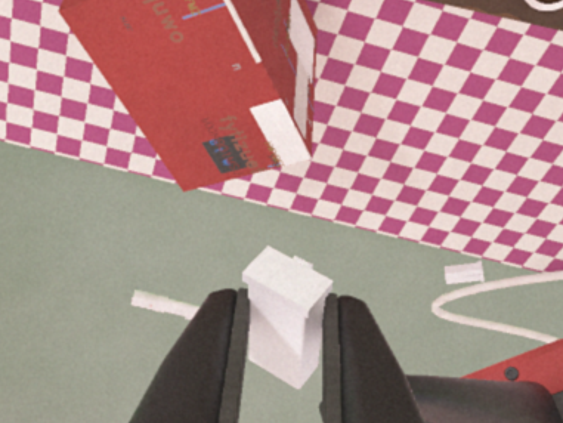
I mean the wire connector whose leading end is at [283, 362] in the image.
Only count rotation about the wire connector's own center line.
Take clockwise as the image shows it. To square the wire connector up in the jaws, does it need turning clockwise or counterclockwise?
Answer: Counterclockwise
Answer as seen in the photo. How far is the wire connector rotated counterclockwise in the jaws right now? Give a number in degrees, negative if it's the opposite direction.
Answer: -32
